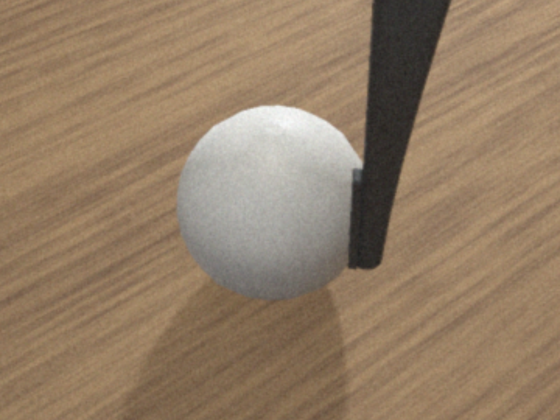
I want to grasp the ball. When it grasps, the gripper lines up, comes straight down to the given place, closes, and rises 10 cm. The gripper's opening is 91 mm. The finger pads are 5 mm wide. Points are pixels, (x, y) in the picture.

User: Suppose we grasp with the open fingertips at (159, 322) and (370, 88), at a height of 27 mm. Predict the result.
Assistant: It's held firmly, and lifts cleanly.
